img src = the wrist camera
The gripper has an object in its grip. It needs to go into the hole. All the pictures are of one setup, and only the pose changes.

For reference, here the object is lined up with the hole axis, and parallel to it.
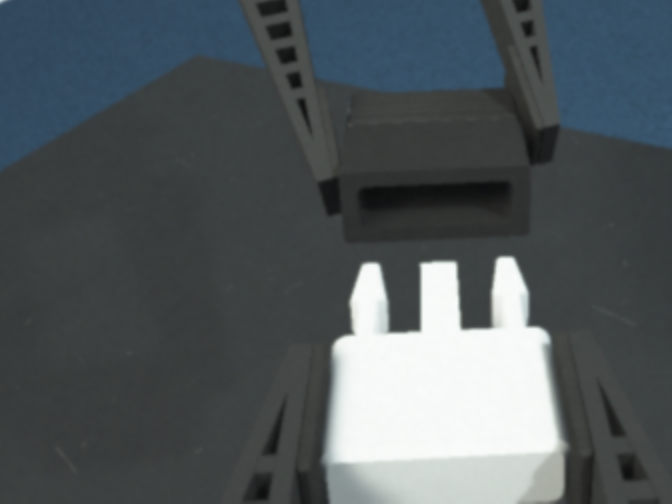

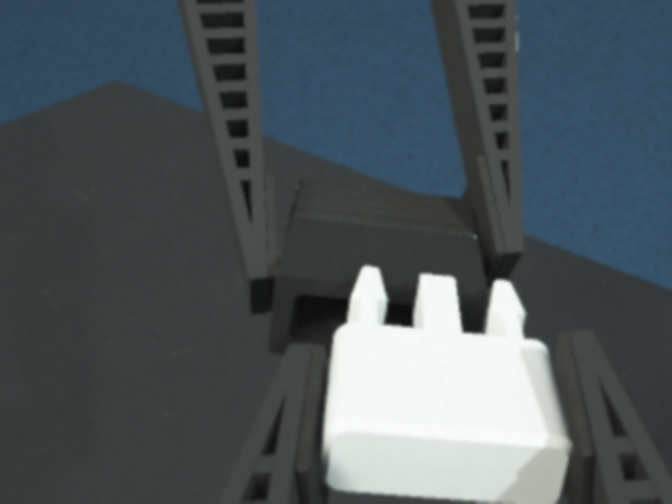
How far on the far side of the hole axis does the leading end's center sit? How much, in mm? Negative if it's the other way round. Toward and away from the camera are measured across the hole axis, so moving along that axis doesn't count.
-6.0
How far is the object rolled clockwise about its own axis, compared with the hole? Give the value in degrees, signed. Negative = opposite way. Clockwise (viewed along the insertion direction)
0
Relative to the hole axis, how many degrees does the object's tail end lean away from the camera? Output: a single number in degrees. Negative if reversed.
-4
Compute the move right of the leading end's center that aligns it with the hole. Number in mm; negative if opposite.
-9.4
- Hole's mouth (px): [377, 325]
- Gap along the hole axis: 0.5 mm

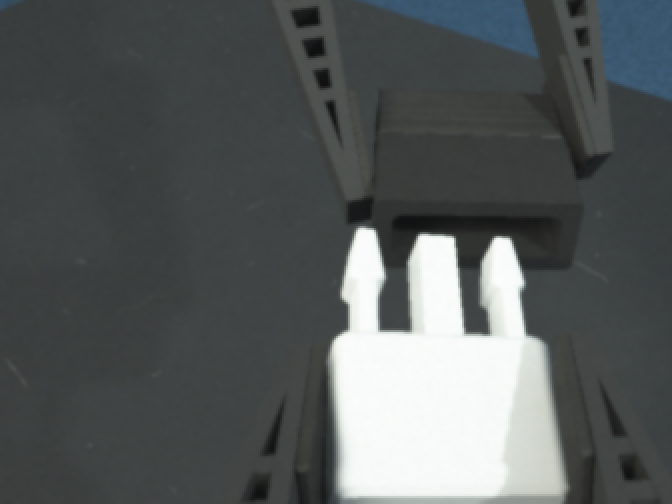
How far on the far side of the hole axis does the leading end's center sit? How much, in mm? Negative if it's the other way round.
-6.3
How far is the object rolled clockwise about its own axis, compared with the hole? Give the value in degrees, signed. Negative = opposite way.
9
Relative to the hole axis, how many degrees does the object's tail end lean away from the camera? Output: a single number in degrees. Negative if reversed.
13
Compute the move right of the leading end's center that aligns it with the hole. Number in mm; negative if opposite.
7.7
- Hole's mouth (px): [476, 236]
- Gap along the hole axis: 7.8 mm

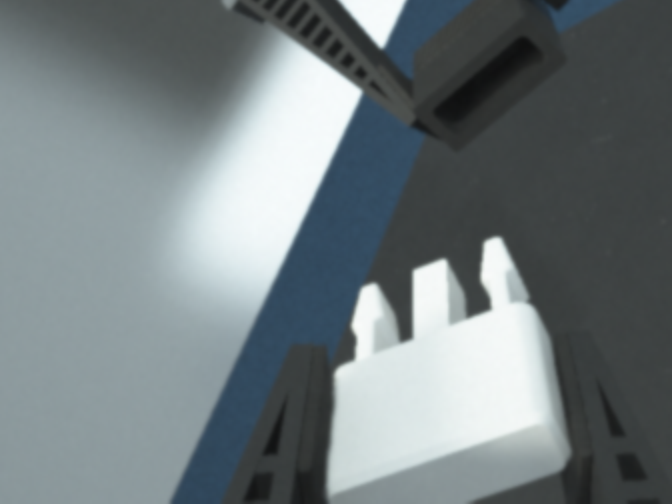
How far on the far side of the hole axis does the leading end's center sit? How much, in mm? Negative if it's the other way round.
1.1
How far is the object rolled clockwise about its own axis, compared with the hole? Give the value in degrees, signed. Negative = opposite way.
20
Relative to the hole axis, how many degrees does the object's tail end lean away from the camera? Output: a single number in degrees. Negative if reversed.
0
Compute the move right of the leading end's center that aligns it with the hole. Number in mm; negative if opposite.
13.3
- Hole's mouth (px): [489, 86]
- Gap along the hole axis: 64.2 mm

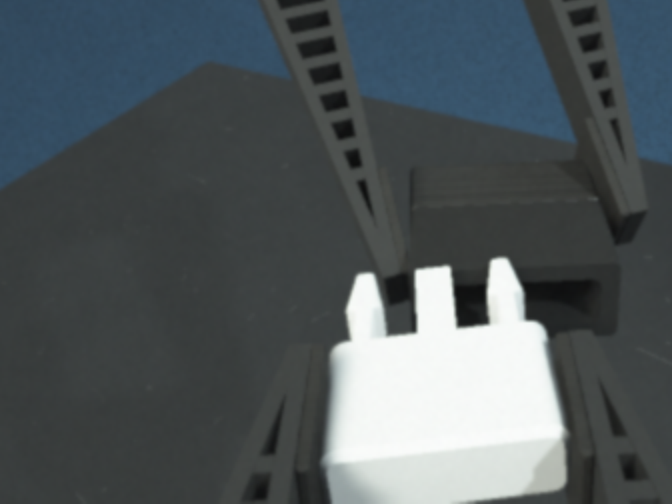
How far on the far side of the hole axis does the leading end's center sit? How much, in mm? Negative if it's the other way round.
-6.1
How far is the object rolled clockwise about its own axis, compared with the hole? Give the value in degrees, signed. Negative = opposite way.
-3
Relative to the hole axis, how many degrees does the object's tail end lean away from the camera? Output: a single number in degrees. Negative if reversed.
-4
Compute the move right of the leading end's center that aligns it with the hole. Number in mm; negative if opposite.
13.1
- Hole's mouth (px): [515, 304]
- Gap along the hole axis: 0.8 mm

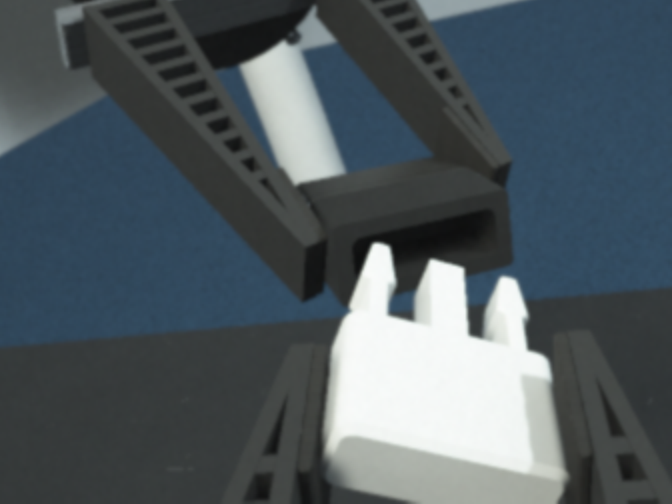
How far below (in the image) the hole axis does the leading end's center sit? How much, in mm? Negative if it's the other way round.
-2.0
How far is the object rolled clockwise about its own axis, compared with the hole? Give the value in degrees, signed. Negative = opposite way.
21
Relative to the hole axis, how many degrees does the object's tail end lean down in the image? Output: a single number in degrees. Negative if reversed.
18
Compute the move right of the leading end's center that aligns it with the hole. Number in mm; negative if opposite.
6.1
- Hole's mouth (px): [427, 246]
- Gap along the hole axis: 21.1 mm

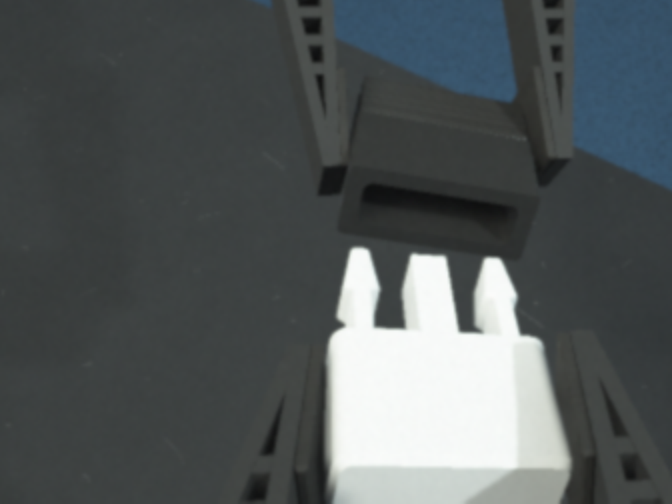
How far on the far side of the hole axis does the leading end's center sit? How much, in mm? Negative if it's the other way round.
-3.5
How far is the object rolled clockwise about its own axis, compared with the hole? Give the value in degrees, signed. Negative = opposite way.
-1
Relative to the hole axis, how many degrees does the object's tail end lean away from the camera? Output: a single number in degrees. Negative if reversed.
1
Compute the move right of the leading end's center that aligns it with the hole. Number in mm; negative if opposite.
2.6
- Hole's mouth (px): [438, 214]
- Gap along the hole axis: 18.6 mm

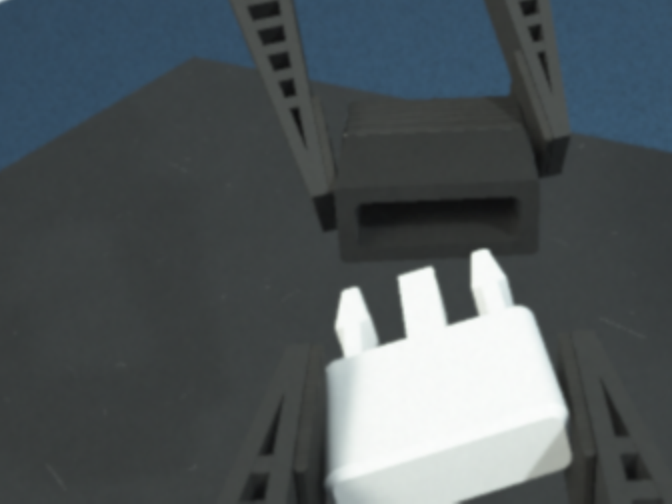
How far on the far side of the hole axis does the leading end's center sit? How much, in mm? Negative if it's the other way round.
5.0
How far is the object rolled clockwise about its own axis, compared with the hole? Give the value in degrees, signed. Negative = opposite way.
-12
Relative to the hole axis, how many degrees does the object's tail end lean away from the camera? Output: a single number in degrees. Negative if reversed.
-4
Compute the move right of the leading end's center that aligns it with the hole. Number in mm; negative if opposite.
3.3
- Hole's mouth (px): [438, 222]
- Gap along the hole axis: 11.3 mm
